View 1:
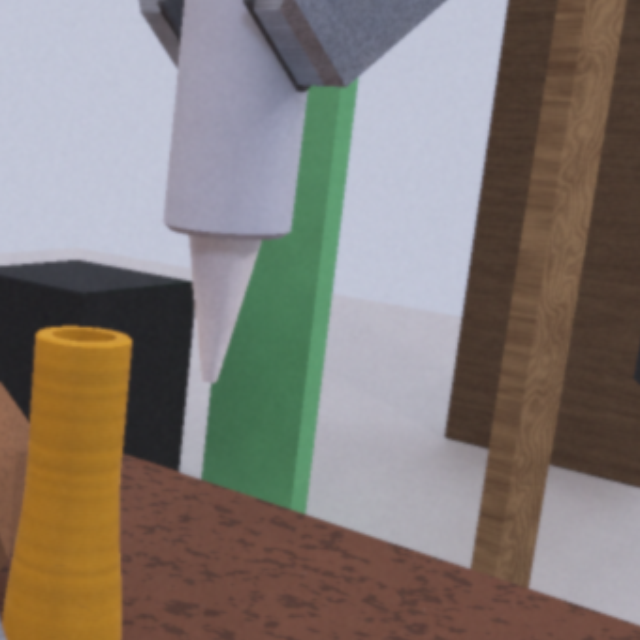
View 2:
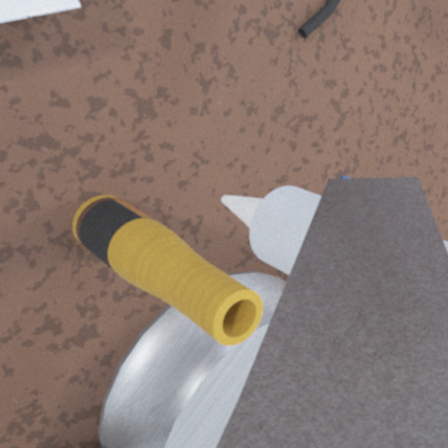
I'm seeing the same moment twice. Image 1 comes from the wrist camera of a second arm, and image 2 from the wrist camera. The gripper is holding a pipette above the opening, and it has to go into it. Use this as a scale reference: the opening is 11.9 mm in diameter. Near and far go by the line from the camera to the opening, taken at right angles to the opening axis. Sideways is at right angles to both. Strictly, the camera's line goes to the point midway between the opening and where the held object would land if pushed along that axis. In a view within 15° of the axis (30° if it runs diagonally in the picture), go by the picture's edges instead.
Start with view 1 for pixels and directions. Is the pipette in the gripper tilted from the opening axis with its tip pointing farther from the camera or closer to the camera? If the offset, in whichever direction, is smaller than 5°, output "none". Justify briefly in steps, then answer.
If it were straight, the pipette would be seen about 78° from end-on
It's seen about 77° from end-on
Its rear end leans 78 - 77 = 1° closer to the camera, so its tip points farther from the camera
So: none

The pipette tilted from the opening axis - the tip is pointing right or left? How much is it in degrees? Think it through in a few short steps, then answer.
Tip at (209, 381)
50 mm back along its center line: (244, 57)
If it were straight, that would be at (241, 57)
The difference has a component of 2.8 px right
At about 6.92 px/mm, that's 2.8 / 6.92 = 0.4 mm
Its rear end leans asin(0.4 / 50) = 0° that way
So: 0°

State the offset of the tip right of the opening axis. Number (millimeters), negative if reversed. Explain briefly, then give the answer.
Tip at (209, 381), opening at (83, 335)
Gap along the axis ≈ 0.2 mm
Pushed straight in, it lands at (209, 382)
Its miss has a component of 128.3 px right
Scale that way ≈ 5.97 px/mm
Offset = 128.3 / 5.97 = 21.5 mm
So: +21.5

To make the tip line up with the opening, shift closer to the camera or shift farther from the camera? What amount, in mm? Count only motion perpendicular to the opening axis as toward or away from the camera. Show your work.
View 1: tip at (209, 381), opening at (83, 335)
View 2: tip at (225, 199), opening at (239, 318)
Let g be the gap along the axis, d the offset away from view 1's camera, and s the offset to the right in view 1
s ≈ 21.5 mm
In view 1 it looks -5.9 mm out along the axis: 0.98 g + 0.19 d - 0.01 s = -5.9
In view 2 it looks -22.7 mm across the axis (down is positive): 0.94 d + 0.33 s = -22.7
Solving: g = 0.3 mm, d = -31.7 mm
So: 31.7 mm farther
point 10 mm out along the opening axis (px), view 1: (87, 281)
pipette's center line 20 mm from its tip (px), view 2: (270, 219)
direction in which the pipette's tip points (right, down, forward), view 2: [-0.72, -0.21, 0.67]
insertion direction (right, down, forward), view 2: [-0.72, -0.22, 0.66]
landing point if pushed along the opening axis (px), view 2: (224, 198)
